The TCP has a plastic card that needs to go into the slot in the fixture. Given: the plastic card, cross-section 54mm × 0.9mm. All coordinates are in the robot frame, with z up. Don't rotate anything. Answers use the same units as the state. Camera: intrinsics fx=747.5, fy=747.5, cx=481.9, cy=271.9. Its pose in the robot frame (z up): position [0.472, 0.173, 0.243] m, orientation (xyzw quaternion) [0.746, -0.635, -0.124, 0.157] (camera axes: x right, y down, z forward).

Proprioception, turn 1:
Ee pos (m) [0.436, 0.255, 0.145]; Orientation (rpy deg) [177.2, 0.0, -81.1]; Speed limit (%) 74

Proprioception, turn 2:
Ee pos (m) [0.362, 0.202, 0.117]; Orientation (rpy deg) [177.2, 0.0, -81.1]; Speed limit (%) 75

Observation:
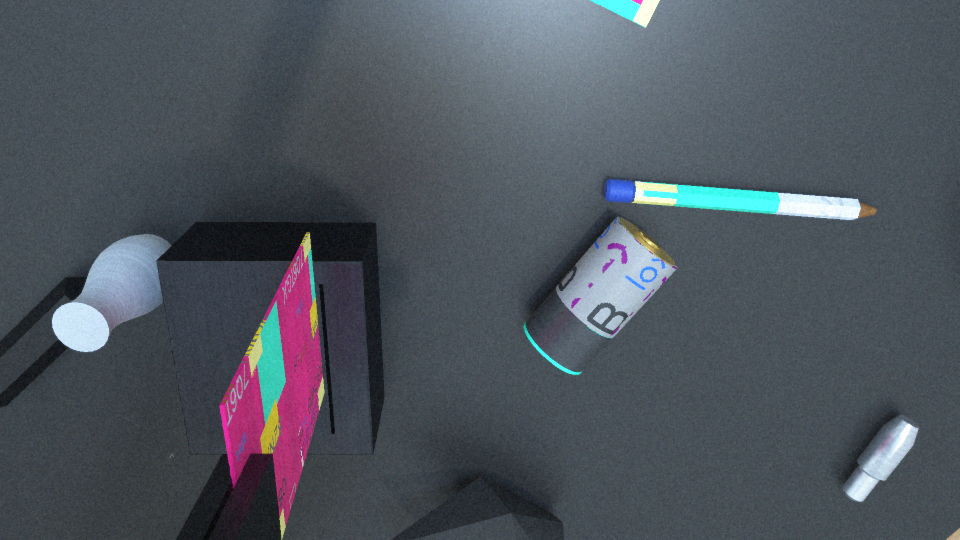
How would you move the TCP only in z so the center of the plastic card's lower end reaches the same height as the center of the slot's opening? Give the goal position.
[0.362, 0.202, 0.112]
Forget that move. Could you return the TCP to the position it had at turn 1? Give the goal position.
[0.436, 0.255, 0.145]
